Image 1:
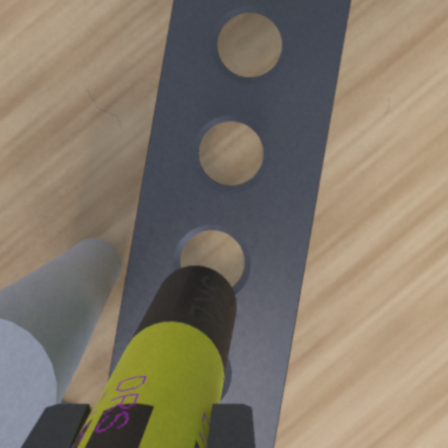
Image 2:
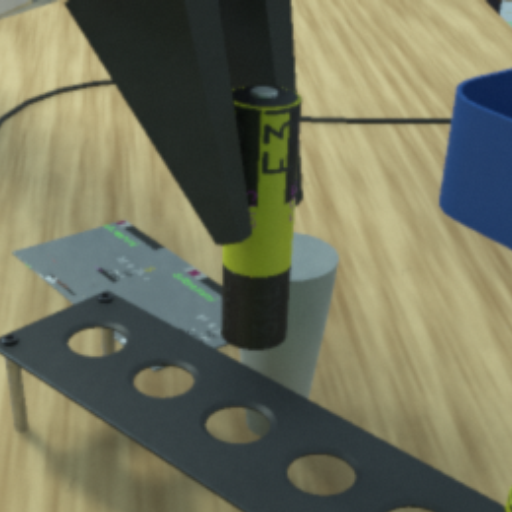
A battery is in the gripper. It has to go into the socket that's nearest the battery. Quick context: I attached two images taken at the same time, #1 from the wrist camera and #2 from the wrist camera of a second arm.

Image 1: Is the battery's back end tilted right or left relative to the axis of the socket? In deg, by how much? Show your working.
Tip at (196, 304)
30 mm back along its center line: (159, 408)
If it were straight, that would be at (165, 405)
The difference has a component of 5.1 px left
At about 6.35 px/mm, that's 5.1 / 6.35 = 0.8 mm
Its back end leans asin(0.8 / 30) = 2° that way, so its tip points right
=> left, 2°

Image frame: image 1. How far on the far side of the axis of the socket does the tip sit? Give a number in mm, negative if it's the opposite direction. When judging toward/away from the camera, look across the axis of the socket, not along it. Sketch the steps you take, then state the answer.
Image 1: tip at (196, 304), socket at (211, 263)
Image 2: tip at (253, 335), socket at (238, 421)
Let g be the gap along the axis, d the offset away from image 1's camera, and s the offset to the right in image 1
s ≈ -0.7 mm
In image 1 it looks 8.9 mm out along the axis: 0.41 g + 0.91 d + 0.01 s = 8.9
In image 2 it looks 24.2 mm out along the axis: 0.81 g + 0.45 d - 0.38 s = 24.2
Solving: g = 32.2 mm, d = -4.7 mm
=> -4.7

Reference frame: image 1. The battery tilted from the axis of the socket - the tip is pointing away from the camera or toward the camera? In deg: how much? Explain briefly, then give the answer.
Tip at (196, 304)
30 mm back along its center line: (159, 408)
If it were straight, that would be at (165, 405)
The difference has a component of 5.0 px away from the camera
At about 6.34 px/mm, that's 5.0 / 6.34 = 0.8 mm
Its back end leans asin(0.8 / 30) = 2° that way, so its tip points toward the camera
=> toward, 2°

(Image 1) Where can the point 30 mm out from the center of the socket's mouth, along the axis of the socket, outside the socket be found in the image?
(195, 320)

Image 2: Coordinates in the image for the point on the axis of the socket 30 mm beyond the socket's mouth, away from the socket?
(240, 335)

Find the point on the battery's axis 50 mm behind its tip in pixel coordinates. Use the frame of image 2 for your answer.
(261, 157)

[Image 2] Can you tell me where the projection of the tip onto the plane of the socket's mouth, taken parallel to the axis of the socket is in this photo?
(250, 428)

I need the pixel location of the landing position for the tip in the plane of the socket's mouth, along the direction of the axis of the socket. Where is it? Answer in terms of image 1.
(214, 247)

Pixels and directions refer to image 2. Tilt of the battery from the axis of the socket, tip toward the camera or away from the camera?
toward

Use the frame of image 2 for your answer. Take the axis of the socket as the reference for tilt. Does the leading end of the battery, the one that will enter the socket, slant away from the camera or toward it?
toward
